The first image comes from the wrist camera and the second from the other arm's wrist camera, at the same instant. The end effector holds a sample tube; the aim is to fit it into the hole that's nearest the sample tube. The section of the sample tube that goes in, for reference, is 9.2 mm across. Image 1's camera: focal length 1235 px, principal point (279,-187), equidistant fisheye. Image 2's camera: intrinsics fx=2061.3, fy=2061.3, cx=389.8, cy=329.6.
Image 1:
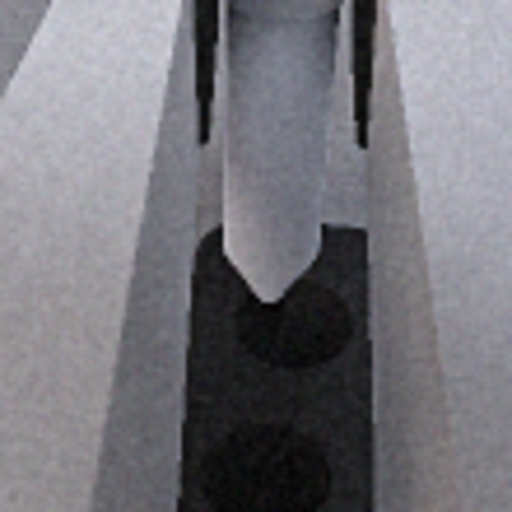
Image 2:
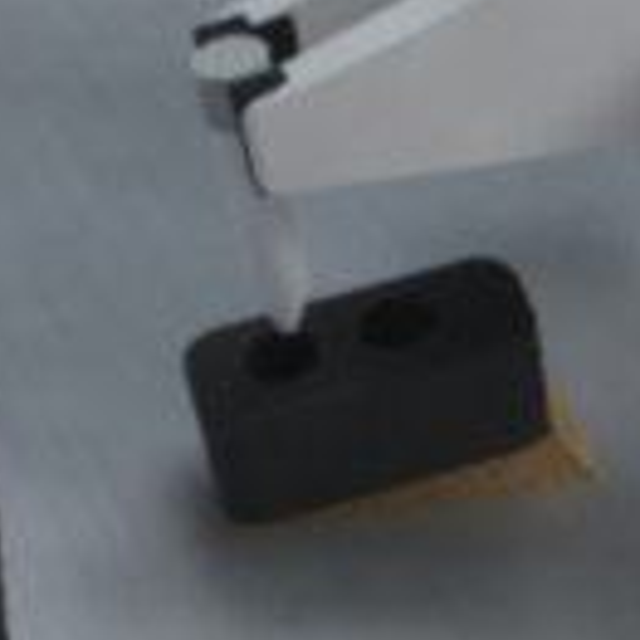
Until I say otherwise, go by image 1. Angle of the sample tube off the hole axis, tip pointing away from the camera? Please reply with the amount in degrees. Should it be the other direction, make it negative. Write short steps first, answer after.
If it were straight, the sample tube would be seen about 39° from end-on
It's seen about 38° from end-on
Its tail end leans 39 - 38 = 1° closer to the camera, so its tip points farther from the camera
So: 1
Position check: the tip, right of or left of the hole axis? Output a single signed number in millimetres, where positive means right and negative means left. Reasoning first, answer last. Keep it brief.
Tip at (269,293), hole at (293,320)
Gap along the axis ≈ 7.0 mm
Pushed straight in, it lands at (268,334)
Its miss has a component of 24.1 px left
Scale that way ≈ 9.62 px/mm
Offset = 24.1 / 9.62 = 2.5 mm
So: -2.5
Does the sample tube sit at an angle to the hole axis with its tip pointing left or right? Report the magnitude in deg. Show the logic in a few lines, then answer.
Tip at (269,293)
30 mm back along its center line: (279,74)
If it were straight, that would be at (270,69)
The difference has a component of 8.8 px right
At about 11.95 px/mm, that's 8.8 / 11.95 = 0.7 mm
Its tail end leans asin(0.7 / 30) = 1° that way, so its tip points left
So: 1 degree left
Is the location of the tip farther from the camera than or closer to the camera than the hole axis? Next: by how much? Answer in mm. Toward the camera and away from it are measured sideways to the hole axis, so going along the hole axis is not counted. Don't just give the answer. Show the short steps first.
Image 1: tip at (269,293), hole at (293,320)
Image 2: tip at (288,327), hole at (280,355)
Let g be the gap along the axis, d the offset away from image 1's camera, and s the offset to the right in image 1
s ≈ -2.5 mm
In image 1 it looks 2.7 mm out along the axis: 0.61 g + 0.79 d + 0.01 s = 2.7
In image 2 it looks 3.9 mm out along the axis: 0.76 g - 0.11 d + 0.64 s = 3.9
Solving: g = 7.0 mm, d = -1.9 mm
So: 1.9 mm closer
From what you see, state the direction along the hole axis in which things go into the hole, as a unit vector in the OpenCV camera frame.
[-0.01, 0.88, 0.48]
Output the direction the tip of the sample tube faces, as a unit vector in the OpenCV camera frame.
[-0.03, 0.87, 0.50]
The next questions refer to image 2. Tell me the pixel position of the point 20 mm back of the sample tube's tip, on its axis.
(266,225)
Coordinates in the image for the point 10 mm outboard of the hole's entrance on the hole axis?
(268,308)
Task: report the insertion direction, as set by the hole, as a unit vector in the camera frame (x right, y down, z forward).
[0.15, 0.74, 0.65]
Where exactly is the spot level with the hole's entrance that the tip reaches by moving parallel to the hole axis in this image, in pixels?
(296,360)
